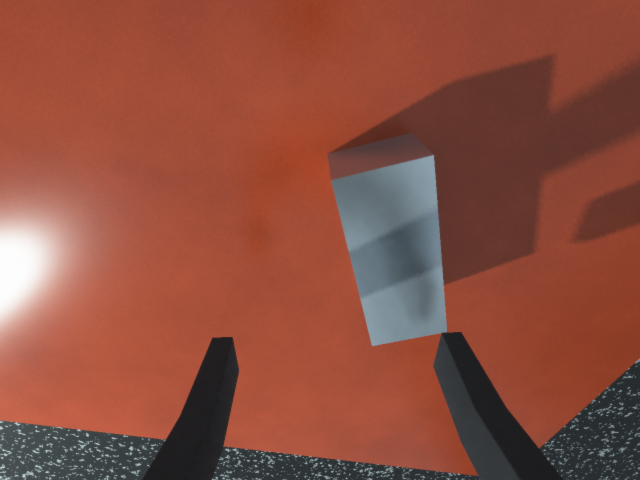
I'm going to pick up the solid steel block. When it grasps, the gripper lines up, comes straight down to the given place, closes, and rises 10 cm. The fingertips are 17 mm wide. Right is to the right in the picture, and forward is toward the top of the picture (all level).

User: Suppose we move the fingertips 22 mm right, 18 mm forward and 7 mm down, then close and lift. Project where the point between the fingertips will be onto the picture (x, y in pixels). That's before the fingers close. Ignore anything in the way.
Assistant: [403, 297]

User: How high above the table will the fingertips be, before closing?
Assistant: 29 mm

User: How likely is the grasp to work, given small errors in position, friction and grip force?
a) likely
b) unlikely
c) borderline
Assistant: b

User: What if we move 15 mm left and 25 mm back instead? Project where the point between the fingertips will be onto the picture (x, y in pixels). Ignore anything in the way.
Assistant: [296, 398]

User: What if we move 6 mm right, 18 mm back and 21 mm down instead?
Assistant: [347, 341]
